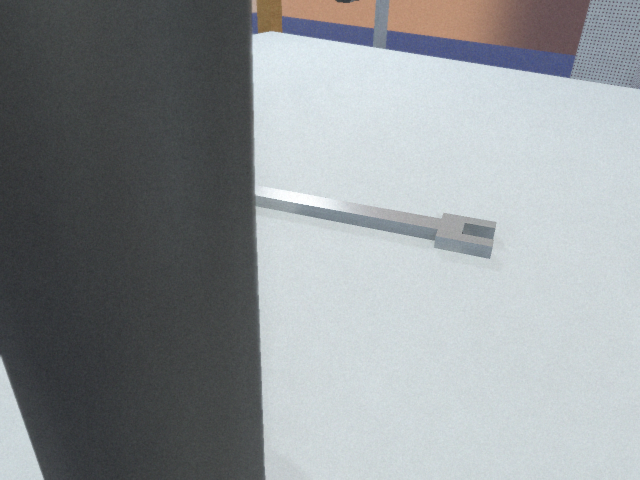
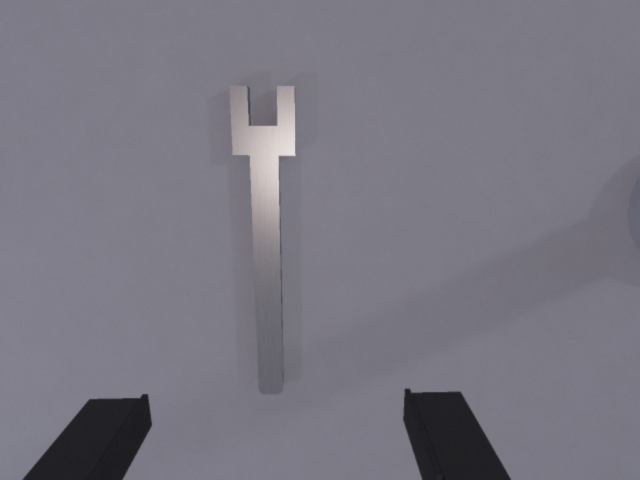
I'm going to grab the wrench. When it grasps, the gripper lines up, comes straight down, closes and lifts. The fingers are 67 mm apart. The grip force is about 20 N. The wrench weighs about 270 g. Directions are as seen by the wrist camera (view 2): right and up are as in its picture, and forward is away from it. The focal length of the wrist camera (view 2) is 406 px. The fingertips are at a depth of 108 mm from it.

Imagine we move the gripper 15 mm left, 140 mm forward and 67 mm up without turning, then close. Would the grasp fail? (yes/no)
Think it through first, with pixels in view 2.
Open fingertips: (221, 203) and (331, 202)
Their height above the table: 3 mm
Way in: clear.
The fingers overlap it by 7 mm from their tips.
Width at the pads: 16 mm
Once gripped, the pads press on it head-on.
Weight: about 270 g
Center of mass: (267, 239), 22 mm horizontally from the middle of where it's gripped
The pads can hold that.
Answer: no
